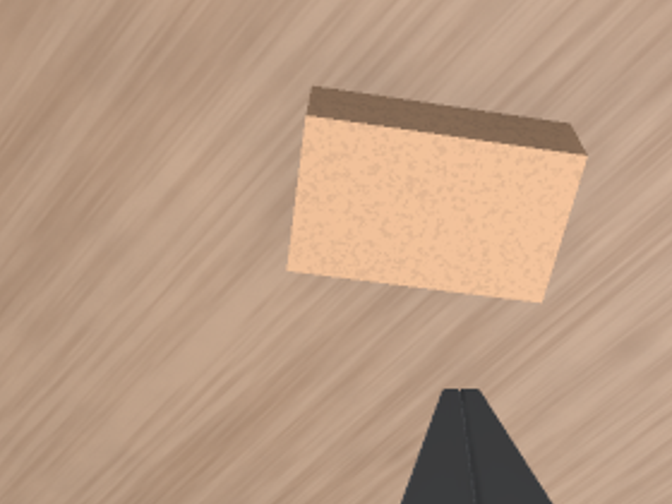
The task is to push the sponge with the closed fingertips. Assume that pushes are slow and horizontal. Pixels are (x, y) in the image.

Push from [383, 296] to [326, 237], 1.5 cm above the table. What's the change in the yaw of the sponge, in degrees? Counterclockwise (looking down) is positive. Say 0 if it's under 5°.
-13
